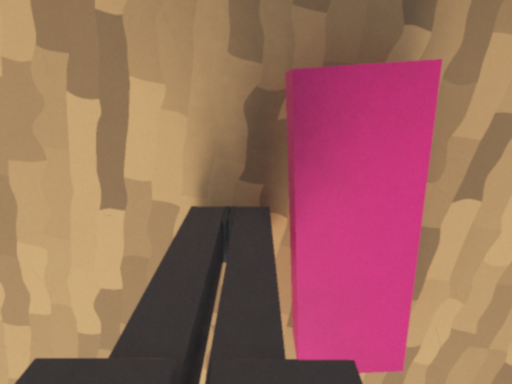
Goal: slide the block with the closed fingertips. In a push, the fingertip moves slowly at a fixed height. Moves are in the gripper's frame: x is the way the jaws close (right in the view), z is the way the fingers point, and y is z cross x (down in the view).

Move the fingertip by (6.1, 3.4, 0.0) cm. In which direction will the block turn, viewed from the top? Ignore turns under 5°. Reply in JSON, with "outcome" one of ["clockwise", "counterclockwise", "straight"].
{"outcome": "counterclockwise"}

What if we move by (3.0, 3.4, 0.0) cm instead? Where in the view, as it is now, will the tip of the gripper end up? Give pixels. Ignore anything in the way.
(301, 298)

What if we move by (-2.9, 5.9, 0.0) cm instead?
(170, 342)
